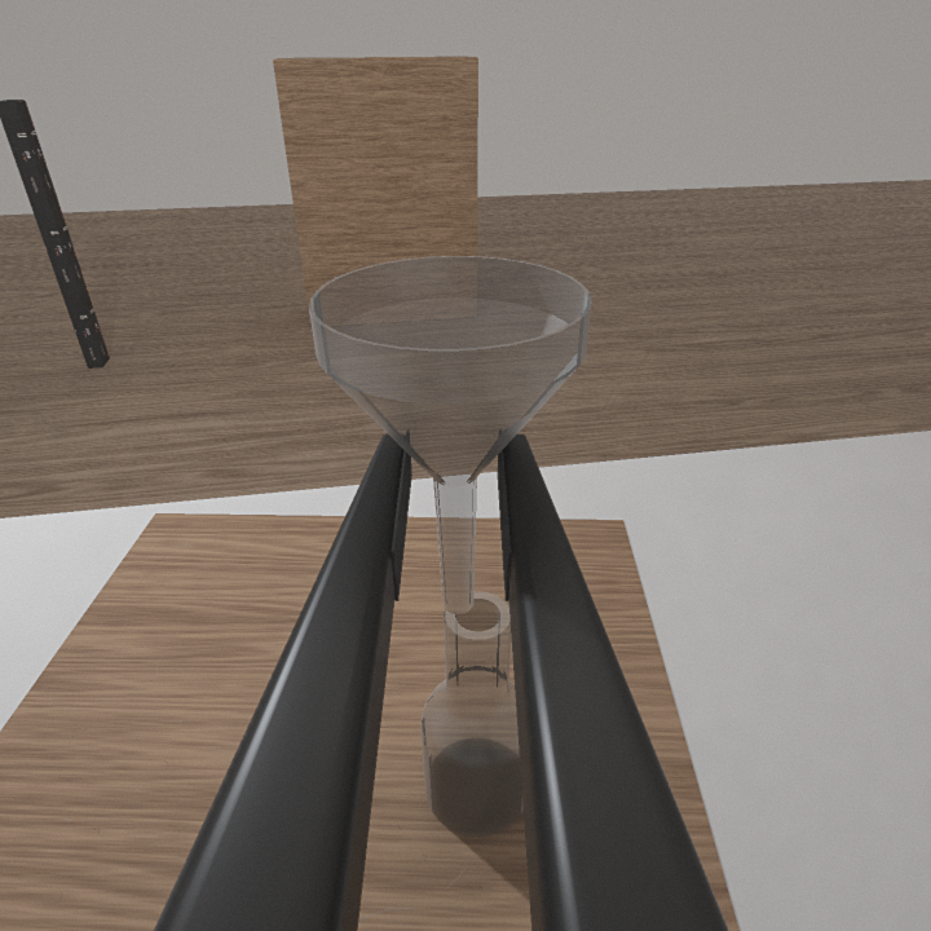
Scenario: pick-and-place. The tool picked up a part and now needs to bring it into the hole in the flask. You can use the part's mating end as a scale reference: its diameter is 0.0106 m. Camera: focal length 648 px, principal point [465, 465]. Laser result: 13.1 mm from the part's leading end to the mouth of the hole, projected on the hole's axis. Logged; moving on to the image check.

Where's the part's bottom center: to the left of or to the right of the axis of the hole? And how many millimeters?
left, 5.6 mm
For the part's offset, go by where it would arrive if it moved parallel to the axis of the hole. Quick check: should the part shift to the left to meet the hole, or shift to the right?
It should shift to the right.
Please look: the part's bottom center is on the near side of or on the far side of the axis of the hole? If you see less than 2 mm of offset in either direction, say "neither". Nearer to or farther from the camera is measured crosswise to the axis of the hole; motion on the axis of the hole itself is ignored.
near side
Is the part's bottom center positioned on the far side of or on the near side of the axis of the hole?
near side
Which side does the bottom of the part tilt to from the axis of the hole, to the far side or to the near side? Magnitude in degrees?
0°
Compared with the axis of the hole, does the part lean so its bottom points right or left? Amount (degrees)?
0°
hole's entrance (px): [477, 614]
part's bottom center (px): [458, 602]
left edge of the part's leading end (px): [443, 603]
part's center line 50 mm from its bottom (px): [454, 449]
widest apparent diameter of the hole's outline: 45 px
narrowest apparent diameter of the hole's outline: 33 px
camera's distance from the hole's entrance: 19.8 cm
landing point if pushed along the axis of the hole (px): [458, 635]
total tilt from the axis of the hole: 1°
